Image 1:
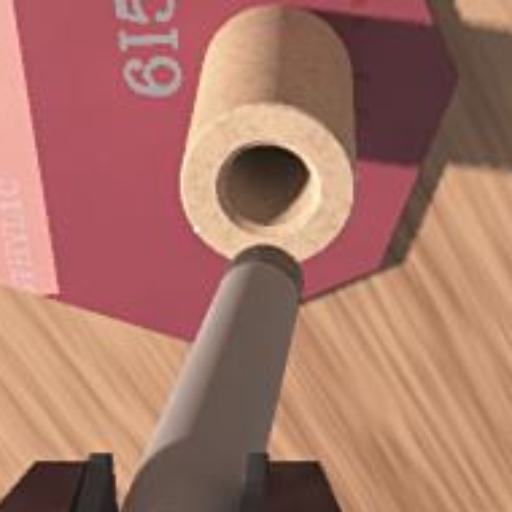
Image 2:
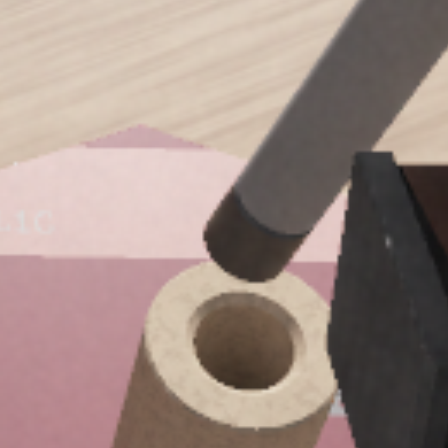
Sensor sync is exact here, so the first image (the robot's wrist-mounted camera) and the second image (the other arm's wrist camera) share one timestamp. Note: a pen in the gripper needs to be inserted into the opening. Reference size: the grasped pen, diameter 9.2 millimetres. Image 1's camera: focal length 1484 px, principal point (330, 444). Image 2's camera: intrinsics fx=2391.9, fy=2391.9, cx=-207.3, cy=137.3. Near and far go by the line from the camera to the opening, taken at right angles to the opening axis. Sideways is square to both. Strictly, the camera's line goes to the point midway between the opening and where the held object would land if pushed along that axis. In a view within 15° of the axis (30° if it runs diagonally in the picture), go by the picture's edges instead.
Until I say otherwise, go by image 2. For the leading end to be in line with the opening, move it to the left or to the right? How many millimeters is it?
right, 3.5 mm

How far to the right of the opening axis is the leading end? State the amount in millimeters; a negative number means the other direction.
-3.5

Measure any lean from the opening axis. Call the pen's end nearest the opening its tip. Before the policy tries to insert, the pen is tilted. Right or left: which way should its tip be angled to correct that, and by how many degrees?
Right, 12 degrees

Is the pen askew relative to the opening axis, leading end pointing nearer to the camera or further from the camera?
nearer
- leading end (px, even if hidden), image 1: (265, 280)
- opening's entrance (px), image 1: (268, 189)
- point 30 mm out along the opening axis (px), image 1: (259, 299)
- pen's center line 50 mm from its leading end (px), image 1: (218, 420)
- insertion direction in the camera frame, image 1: [0.00, -0.55, 0.84]
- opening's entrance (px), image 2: (245, 342)
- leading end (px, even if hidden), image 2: (241, 251)
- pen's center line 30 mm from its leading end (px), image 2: (366, 75)
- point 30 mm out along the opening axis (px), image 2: (298, 187)
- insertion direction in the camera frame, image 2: [-0.02, 0.59, 0.81]
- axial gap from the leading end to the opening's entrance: 18.2 mm
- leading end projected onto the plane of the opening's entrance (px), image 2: (212, 341)
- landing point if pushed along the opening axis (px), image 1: (270, 216)

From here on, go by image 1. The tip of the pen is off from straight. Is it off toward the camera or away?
away

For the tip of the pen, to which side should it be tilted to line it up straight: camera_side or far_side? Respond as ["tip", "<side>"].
["tip", "camera_side"]
